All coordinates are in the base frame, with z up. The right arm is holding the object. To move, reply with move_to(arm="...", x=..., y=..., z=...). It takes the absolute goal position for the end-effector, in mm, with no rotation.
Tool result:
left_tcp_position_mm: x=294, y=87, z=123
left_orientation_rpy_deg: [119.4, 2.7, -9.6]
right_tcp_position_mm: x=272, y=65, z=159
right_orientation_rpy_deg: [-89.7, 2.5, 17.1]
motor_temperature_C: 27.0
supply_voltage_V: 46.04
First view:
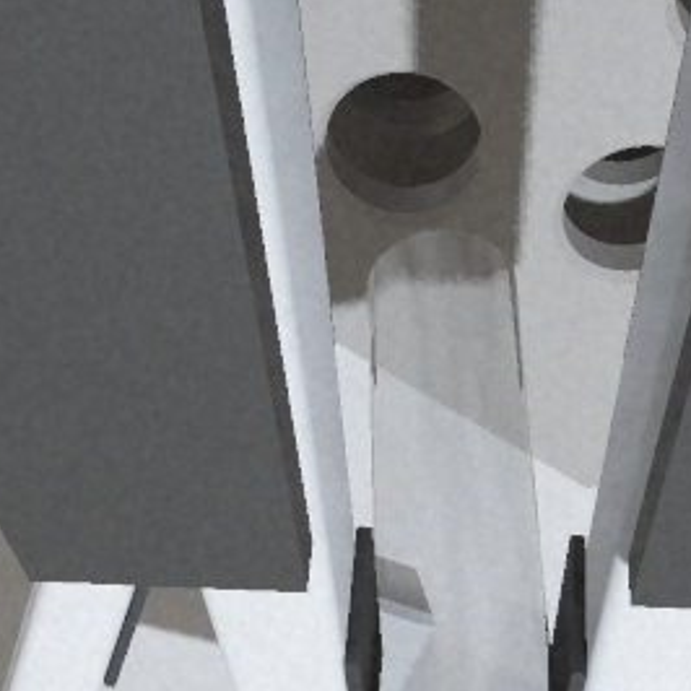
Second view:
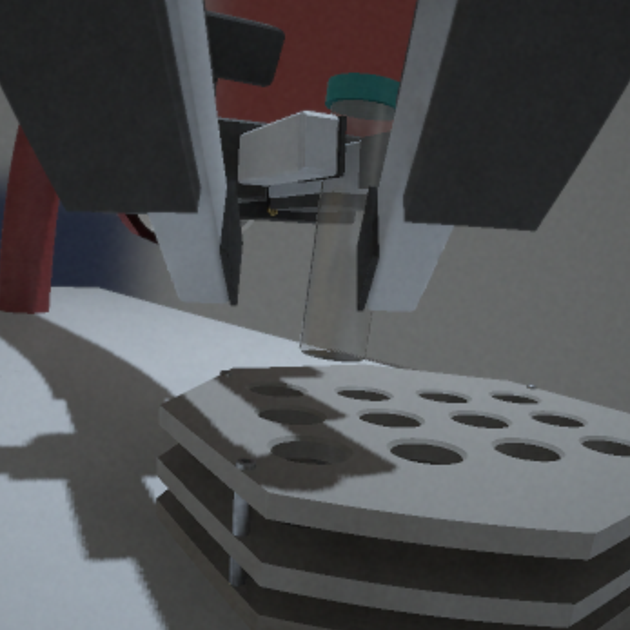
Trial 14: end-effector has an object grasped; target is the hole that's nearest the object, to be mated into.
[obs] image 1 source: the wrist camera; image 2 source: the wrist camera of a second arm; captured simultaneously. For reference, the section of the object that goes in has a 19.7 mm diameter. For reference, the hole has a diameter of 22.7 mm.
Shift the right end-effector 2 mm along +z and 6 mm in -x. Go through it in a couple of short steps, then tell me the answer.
Now at x=272, y=65, z=159
Move by x=-6, y=0, z=2
x: 272 - 6 = 266
y: 65 + 0 = 65
z: 159 + 2 = 161
=> move_to(arm="right", x=266, y=65, z=161)
